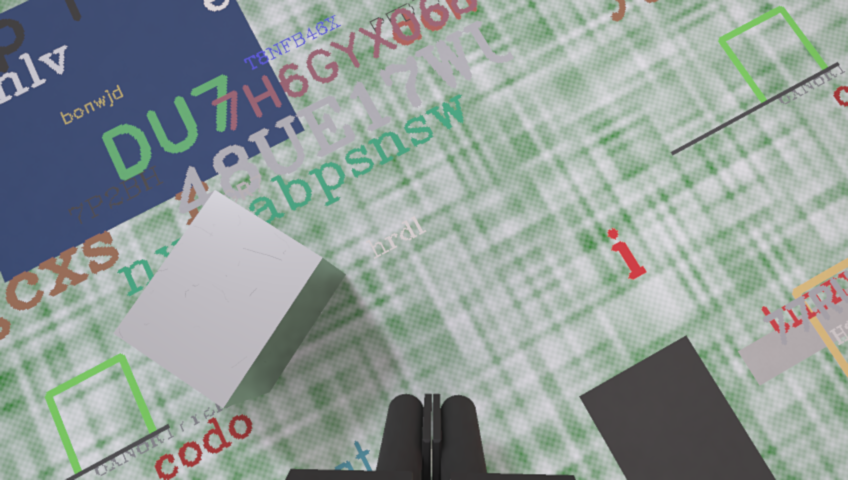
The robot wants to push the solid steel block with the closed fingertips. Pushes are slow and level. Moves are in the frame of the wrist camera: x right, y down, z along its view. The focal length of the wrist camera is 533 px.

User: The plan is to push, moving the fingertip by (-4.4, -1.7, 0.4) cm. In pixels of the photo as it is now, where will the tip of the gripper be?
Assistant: (247, 357)

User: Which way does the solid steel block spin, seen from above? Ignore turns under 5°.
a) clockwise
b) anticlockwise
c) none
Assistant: a
